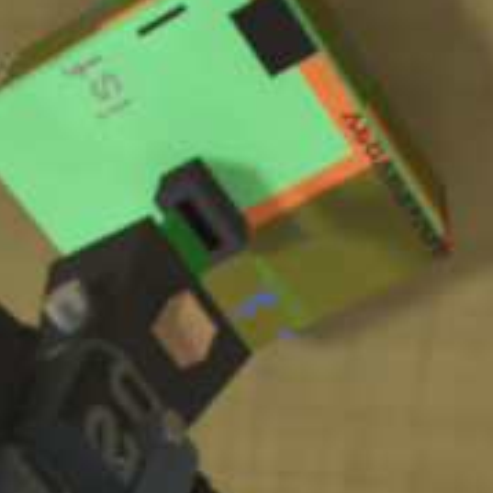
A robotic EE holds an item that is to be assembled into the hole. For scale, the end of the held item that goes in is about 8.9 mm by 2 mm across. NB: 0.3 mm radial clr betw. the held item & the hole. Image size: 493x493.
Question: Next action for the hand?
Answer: Swing the item's rear end 6° right, pivoting on its tip. Move the item 1.3 mm right and 2.8 mm away from the camera. Then push it straight in.
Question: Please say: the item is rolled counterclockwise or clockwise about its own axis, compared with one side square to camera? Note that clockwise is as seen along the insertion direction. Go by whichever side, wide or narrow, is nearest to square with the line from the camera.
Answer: Clockwise
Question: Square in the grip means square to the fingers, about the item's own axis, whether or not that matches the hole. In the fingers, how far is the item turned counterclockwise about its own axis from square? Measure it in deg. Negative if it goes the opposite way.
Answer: -9
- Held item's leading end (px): (187, 237)
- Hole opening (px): (199, 225)
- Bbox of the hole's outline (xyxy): [173, 196, 224, 253]
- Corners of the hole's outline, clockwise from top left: (173, 205), (188, 196), (224, 245), (210, 253)
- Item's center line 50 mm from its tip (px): (73, 472)
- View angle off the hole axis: 31°
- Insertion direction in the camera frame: [0.01, -0.50, 0.86]
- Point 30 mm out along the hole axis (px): (170, 343)
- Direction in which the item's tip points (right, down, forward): [0.12, -0.49, 0.86]
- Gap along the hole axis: 8.7 mm
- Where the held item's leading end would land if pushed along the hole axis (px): (194, 207)
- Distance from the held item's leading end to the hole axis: 3.1 mm
